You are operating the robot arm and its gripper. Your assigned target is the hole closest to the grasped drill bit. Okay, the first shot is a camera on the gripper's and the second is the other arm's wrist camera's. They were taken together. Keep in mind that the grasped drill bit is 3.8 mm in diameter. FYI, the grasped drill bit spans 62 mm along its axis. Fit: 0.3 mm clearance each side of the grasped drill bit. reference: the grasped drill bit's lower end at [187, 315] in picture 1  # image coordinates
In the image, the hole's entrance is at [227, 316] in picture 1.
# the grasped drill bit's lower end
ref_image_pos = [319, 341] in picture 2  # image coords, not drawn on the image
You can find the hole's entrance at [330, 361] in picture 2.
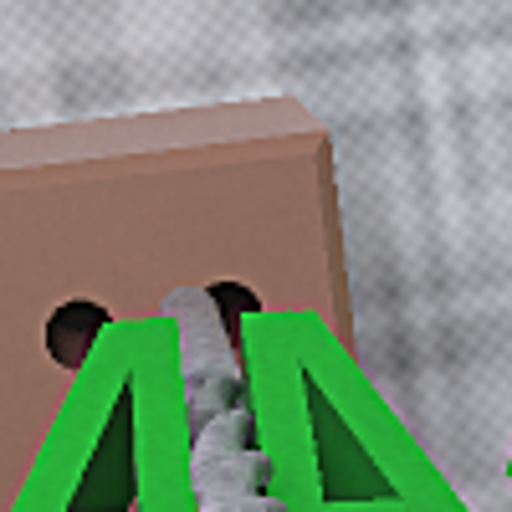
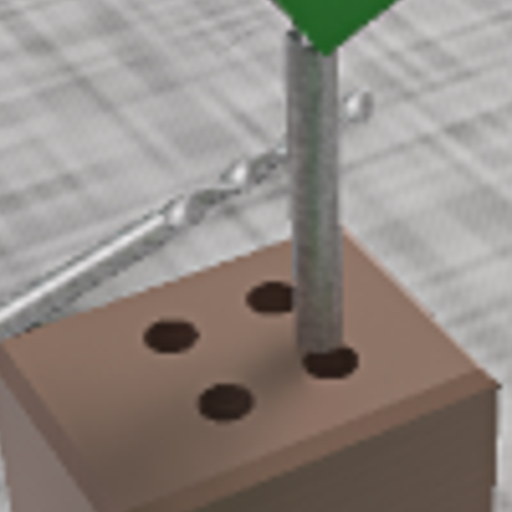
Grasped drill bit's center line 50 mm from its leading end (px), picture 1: [235, 485]
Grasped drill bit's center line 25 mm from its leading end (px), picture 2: [311, 68]
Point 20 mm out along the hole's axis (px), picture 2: [325, 147]
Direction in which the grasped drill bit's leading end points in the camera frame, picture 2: [-0.01, 0.75, 0.67]
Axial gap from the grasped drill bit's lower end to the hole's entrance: 0.01 cm
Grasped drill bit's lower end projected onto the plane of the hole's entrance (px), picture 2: [319, 342]
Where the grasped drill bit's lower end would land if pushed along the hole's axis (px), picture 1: [187, 314]

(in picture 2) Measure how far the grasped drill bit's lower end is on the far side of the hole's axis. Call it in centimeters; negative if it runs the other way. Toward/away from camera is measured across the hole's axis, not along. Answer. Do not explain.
0.24

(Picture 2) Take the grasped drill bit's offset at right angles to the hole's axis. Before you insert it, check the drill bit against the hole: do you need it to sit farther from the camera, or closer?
Closer

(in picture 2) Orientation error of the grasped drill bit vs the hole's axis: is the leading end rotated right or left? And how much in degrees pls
0°

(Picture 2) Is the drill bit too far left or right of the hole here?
left

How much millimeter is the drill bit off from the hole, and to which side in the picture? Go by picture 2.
0.8 mm to the left
